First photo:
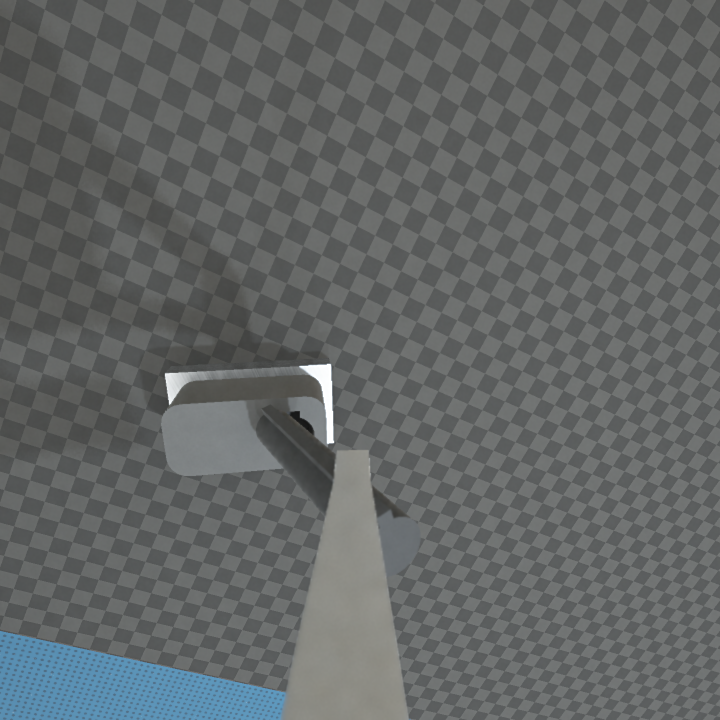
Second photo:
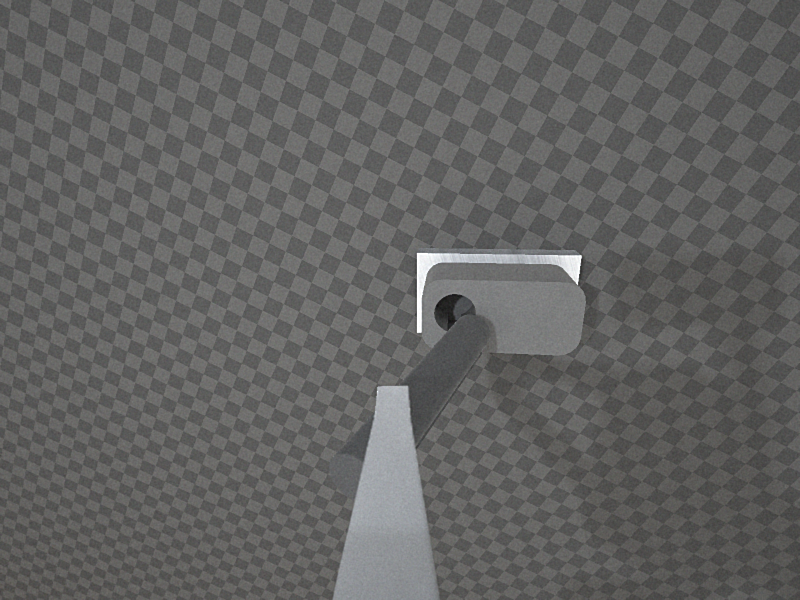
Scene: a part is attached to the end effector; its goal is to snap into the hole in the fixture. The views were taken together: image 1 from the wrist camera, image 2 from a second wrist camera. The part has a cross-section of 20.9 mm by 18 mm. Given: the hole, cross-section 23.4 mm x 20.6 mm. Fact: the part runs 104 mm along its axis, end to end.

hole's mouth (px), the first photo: [293, 436]
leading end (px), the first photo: [274, 427]
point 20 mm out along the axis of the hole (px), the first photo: [293, 456]
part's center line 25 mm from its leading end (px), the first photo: [293, 446]
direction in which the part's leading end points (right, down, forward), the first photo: [-0.48, -0.19, 0.85]
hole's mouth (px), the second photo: [455, 313]
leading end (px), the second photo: [472, 331]
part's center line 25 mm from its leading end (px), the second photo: [453, 355]
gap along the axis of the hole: 5 mm
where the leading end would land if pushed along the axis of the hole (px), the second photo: [472, 327]
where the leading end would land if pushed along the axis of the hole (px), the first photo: [275, 423]
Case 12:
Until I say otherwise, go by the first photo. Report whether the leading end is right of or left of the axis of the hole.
left
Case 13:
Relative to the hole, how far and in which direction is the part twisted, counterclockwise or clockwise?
It's twisted 16° counterclockwise.
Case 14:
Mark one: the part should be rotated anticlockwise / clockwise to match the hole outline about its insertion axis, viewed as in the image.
clockwise
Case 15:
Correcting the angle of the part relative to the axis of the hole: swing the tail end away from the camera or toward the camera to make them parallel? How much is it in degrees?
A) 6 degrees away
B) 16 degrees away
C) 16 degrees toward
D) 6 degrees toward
A
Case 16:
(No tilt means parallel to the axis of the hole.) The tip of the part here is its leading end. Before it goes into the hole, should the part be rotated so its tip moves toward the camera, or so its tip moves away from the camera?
It should be rotated so its tip moves toward the camera.
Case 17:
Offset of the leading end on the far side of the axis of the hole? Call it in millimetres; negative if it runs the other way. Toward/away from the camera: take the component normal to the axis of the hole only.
-6
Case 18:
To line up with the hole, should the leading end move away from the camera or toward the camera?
away
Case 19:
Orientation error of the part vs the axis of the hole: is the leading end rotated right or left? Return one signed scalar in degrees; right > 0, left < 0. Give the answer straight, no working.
-21
